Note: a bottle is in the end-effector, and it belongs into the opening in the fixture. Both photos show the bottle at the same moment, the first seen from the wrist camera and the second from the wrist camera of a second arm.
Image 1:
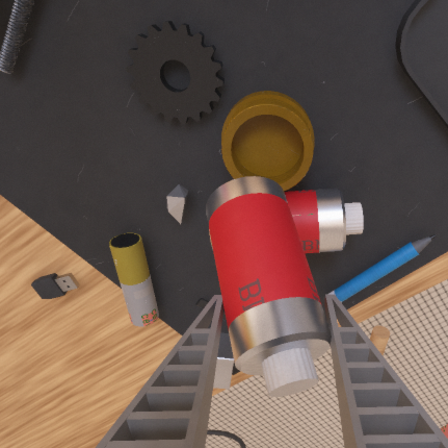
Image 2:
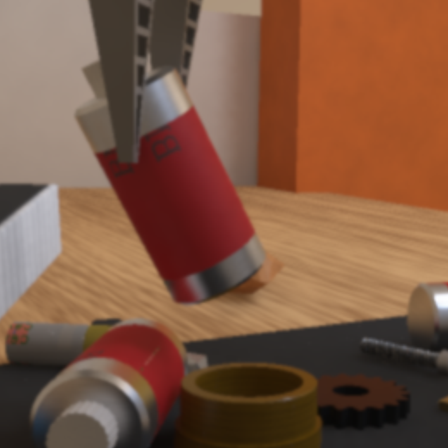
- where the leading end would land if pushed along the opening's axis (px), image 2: [219, 371]
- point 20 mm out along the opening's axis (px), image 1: [267, 164]

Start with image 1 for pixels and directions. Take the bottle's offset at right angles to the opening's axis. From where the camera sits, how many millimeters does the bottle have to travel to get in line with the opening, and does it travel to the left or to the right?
9 mm, to the right
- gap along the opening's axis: 37 mm

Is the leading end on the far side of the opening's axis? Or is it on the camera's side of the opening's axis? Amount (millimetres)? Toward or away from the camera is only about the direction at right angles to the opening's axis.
far side, 15 mm
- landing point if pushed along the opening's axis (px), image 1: [249, 174]

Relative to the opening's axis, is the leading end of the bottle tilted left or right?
left

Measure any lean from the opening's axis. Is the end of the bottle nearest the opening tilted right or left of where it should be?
left
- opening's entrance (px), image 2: [249, 380]

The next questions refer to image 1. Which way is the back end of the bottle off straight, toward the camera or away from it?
Away from the camera, by 23.3°.

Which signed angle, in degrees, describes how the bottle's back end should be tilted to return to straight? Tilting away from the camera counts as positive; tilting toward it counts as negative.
-23.3°
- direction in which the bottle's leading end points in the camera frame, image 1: [-0.26, -0.82, 0.51]
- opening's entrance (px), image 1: [267, 152]
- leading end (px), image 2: [221, 279]
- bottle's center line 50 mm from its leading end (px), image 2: [163, 166]
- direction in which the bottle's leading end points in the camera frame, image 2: [0.40, 0.87, 0.29]
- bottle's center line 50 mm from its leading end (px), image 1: [267, 287]
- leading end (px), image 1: [245, 202]
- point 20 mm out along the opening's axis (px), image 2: [250, 329]
